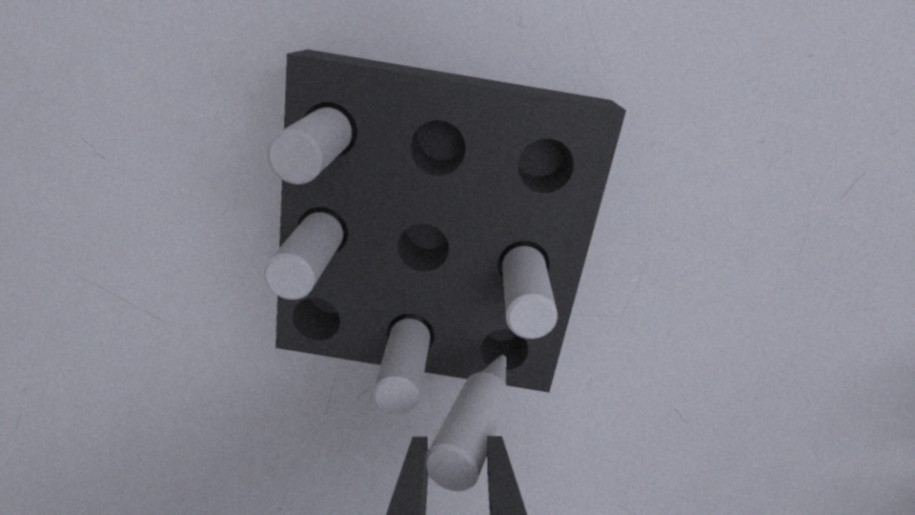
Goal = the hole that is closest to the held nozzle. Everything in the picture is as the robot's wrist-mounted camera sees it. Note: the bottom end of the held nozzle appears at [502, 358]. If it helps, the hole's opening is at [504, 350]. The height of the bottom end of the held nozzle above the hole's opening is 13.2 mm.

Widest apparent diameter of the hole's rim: 49 px
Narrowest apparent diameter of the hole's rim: 41 px
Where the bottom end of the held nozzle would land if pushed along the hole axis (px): [501, 338]

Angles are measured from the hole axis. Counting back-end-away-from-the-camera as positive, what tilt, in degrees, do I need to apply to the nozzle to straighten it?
4 degrees

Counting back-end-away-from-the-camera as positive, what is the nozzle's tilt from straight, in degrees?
-4 degrees

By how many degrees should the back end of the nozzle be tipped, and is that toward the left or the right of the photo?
15°, toward the right.

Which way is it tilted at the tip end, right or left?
right
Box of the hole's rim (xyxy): [480, 329, 528, 370]
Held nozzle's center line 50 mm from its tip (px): [461, 445]

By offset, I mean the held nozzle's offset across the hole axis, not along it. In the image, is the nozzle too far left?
Yes

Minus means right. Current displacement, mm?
0.7 mm

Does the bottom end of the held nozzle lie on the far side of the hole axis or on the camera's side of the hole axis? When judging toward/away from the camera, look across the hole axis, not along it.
Camera's side
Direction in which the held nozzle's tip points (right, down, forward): [0.31, -0.32, 0.89]
